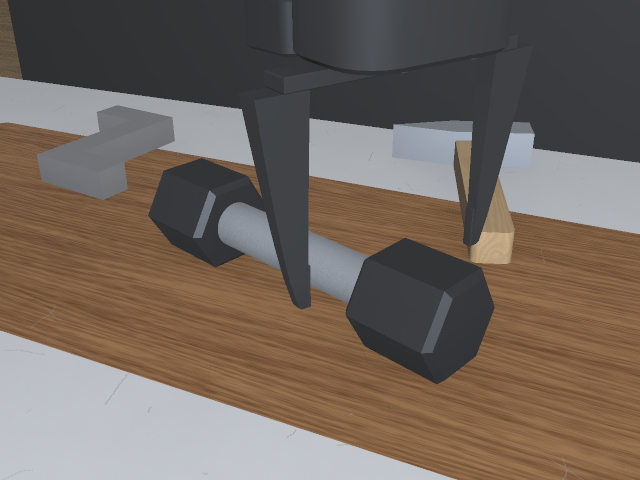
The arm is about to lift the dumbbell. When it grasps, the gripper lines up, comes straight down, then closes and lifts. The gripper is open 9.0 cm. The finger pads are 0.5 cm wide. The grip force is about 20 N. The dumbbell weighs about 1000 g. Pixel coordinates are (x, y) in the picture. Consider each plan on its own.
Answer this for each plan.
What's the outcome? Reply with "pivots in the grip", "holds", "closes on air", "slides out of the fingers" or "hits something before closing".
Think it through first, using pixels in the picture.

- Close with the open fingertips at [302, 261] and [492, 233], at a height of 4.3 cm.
Way in: clear.
The fingers overlap it by 0.2 cm from their tips.
They meet a corner or a slope.
That's too steep for friction to hold.
Answer: slides out of the fingers

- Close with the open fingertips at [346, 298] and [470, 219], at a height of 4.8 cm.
Way in: clear.
Between the pads: nothing. They close 0.3 cm short of it.
Answer: closes on air

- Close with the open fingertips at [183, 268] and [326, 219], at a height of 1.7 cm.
Way in: clear.
The fingers overlap it by 1.8 cm from their tips.
Width at the pads: 2.4 cm
Once gripped, the pads press on it about 5° from head-on.
Weight: about 1000 g
Center of mass: [301, 254], 3.3 cm horizontally from the middle of where it's gripped
That's more twist than the pads can resist.
Answer: pivots in the grip

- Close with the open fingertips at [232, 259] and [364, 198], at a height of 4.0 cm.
Way in: clear.
Between the pads: nothing. They close 0.5 cm short of it.
Answer: closes on air

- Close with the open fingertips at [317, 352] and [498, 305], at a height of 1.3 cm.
Way in: clear.
The fingers overlap it by 3.2 cm from their tips.
Width at the pads: 5.8 cm
Once gripped, the pads press on it about 20° from head-on.
Weight: about 1000 g
Center of mass: [301, 254], 7.2 cm horizontally from the middle of where it's gripped
That's more twist than the pads can resist.
Answer: pivots in the grip

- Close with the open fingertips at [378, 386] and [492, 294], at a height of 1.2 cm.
Way in: clear.
The fingers overlap it by 3.4 cm from their tips.
Width at the pads: 5.2 cm
Once gripped, the pads press on it head-on.
Weight: about 1000 g
Center of mass: [301, 254], 8.3 cm horizontally from the middle of where it's gripped
That's more twist than the pads can resist.
Answer: pivots in the grip

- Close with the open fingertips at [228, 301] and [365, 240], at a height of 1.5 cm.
Way in: clear.
The fingers overlap it by 2.0 cm from their tips.
Width at the pads: 2.3 cm
Once gripped, the pads press on it head-on.
Weight: about 1000 g
Center of mass: [301, 254], 0.1 cm horizontally from the middle of where it's gripped
The pads can hold that.
Answer: holds

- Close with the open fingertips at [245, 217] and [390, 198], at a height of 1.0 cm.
Way in: a finger hits the dumbbell at [234, 182].
Answer: hits something before closing
